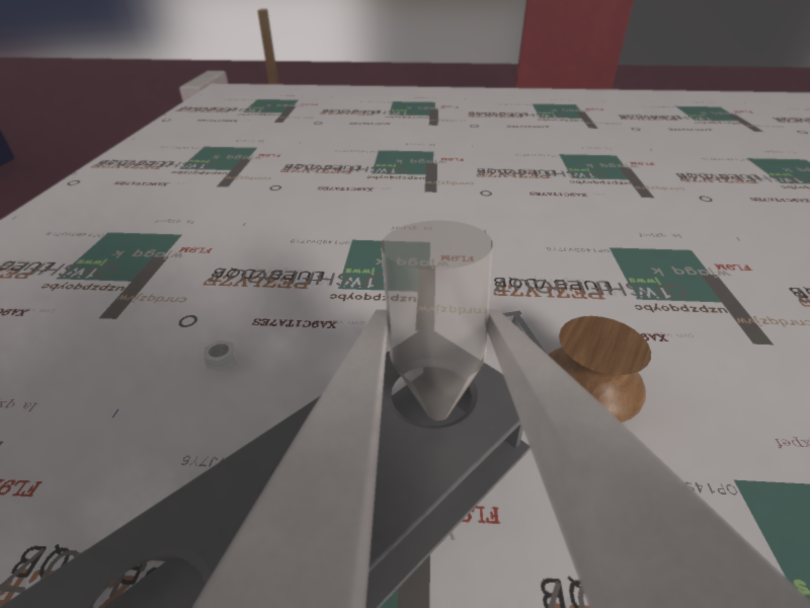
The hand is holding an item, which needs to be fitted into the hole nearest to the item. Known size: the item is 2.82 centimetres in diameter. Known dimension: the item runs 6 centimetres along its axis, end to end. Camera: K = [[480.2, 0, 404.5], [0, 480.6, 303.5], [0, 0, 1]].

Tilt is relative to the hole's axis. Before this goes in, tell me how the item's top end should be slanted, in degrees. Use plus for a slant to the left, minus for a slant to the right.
-3°
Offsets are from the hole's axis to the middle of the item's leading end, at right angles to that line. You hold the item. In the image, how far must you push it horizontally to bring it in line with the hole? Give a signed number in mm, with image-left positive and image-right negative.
+2.7 mm
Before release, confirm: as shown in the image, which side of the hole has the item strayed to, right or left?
Right
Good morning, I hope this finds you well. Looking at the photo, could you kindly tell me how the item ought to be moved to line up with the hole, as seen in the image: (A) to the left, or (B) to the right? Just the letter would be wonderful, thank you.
A
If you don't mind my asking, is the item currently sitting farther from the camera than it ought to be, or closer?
closer
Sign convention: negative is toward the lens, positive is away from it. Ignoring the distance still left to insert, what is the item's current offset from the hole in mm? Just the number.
-14.4
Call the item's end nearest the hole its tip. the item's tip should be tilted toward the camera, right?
no
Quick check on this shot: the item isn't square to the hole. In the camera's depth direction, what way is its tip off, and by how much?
Toward the camera, 4°
